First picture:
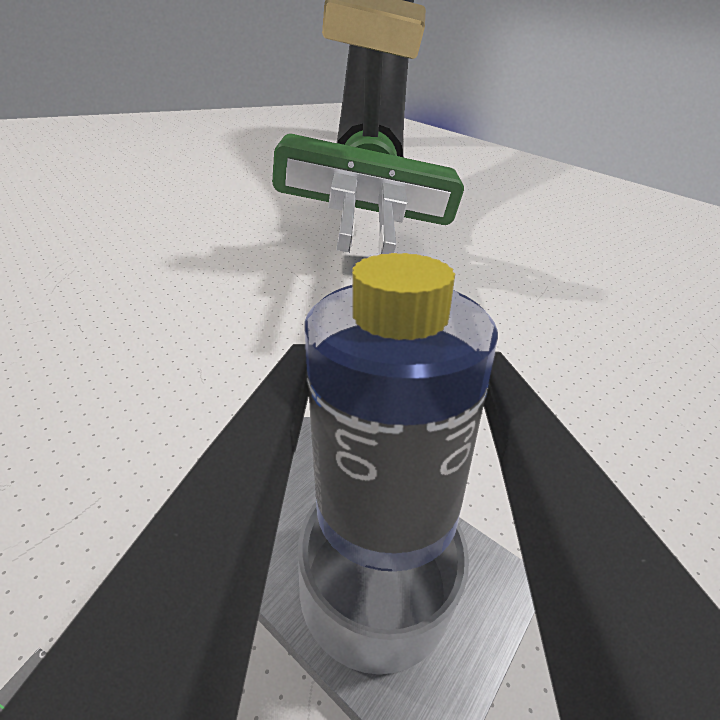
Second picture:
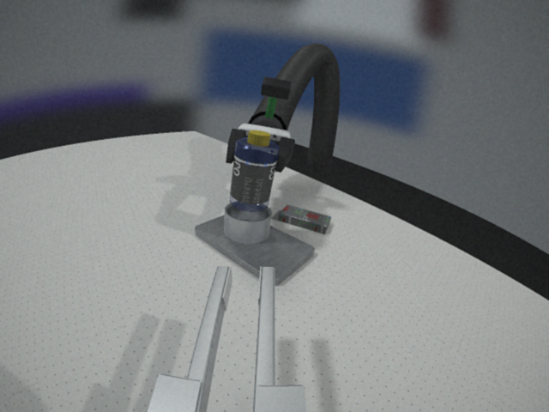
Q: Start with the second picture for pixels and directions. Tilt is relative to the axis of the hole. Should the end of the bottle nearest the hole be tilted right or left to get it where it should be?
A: right
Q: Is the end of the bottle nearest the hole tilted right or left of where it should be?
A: left
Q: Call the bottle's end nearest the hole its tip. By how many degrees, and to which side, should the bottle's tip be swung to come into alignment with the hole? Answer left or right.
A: 3 degrees, right
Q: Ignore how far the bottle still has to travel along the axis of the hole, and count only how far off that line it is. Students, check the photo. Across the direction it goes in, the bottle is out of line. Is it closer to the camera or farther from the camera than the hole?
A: Closer
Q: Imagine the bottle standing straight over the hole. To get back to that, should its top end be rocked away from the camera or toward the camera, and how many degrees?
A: Away from the camera, 5 degrees.
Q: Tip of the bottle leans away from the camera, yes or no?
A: Yes
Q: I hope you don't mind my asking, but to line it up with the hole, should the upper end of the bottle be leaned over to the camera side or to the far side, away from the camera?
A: Far side
